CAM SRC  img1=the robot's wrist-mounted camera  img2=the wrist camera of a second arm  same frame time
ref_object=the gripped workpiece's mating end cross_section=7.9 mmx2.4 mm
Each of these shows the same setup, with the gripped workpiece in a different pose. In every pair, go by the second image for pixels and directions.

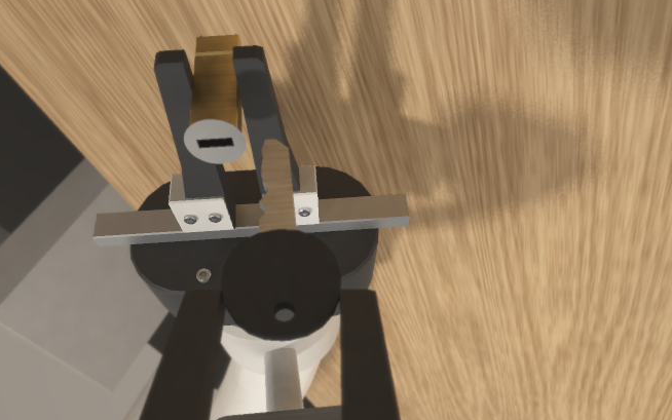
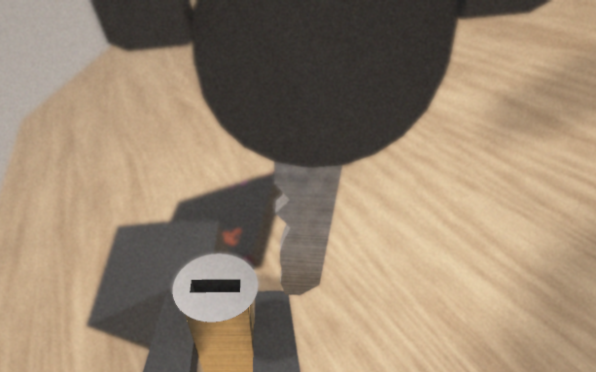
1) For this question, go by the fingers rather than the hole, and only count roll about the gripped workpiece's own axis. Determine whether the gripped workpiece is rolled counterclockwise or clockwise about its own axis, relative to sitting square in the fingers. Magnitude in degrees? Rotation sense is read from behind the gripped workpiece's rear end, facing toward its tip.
3° clockwise
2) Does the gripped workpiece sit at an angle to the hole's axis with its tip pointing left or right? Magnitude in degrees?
3° left
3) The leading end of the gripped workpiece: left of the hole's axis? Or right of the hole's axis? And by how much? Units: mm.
12.4 mm right
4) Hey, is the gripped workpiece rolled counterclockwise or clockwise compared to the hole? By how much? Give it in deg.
3° clockwise
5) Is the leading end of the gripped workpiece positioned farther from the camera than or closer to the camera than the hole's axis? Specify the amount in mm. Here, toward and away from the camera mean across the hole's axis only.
2.1 mm closer
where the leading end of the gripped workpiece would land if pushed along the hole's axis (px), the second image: (292,289)
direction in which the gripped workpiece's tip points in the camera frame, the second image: [-0.03, 0.59, 0.80]

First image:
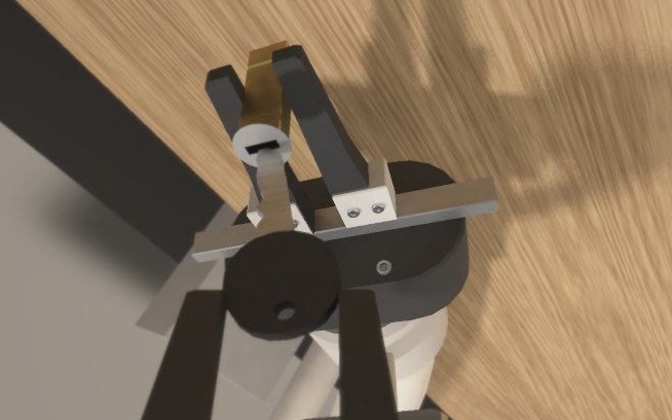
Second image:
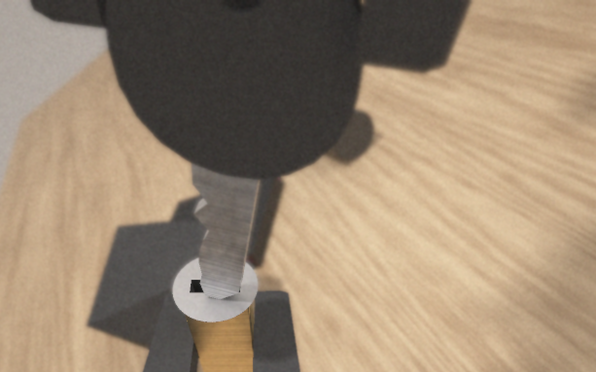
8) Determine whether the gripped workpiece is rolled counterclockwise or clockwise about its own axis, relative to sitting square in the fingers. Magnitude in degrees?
6° counterclockwise
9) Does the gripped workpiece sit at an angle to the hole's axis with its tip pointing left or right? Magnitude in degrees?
10° left
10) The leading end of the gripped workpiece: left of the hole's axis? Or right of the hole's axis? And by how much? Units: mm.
0.3 mm left
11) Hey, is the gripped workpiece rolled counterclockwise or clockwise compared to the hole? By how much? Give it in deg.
11° clockwise
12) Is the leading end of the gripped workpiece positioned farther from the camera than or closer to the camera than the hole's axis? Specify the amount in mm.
1.4 mm closer
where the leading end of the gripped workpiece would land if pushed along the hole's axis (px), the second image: (214,293)
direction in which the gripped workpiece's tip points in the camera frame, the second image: [-0.16, 0.57, 0.80]
